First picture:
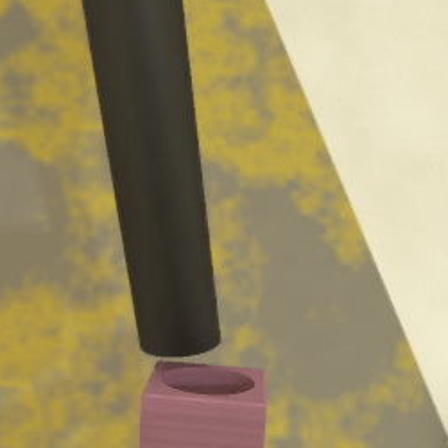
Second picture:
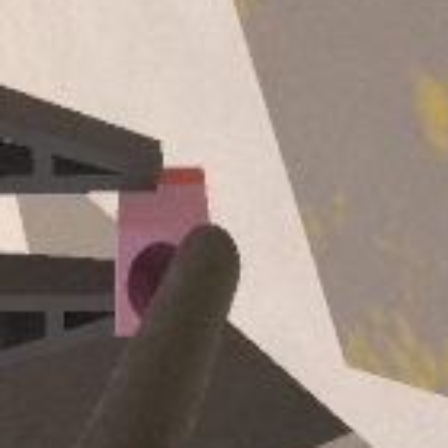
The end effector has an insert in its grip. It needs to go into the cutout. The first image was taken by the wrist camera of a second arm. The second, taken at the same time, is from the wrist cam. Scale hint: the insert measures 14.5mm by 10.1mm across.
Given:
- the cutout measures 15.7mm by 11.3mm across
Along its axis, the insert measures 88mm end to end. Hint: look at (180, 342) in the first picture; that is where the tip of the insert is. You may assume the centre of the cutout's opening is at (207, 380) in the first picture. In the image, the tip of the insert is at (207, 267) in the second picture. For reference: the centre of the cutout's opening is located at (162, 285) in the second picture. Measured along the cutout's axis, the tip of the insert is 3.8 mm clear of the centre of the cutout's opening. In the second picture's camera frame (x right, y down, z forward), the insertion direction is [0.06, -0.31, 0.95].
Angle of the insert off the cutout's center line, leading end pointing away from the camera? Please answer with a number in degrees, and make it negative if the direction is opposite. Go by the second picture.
9
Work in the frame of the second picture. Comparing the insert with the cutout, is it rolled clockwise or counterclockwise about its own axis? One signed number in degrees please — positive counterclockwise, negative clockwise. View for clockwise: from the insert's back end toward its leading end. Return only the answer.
-1
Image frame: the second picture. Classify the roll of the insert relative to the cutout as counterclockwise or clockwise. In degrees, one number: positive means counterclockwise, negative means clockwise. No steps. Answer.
-1
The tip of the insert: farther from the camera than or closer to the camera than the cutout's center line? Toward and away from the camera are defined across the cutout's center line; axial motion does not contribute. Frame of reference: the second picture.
closer
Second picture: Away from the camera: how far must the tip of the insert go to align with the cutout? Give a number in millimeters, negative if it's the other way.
4.9
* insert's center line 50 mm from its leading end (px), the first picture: (138, 43)
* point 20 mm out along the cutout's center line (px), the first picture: (213, 261)
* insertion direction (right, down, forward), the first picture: [-0.05, 0.98, 0.18]
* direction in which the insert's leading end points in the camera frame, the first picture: [0.11, 0.93, 0.35]
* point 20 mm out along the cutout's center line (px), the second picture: (163, 355)
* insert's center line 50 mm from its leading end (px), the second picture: (145, 420)
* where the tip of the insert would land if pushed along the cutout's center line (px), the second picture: (206, 256)
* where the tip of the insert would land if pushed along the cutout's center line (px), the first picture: (179, 362)
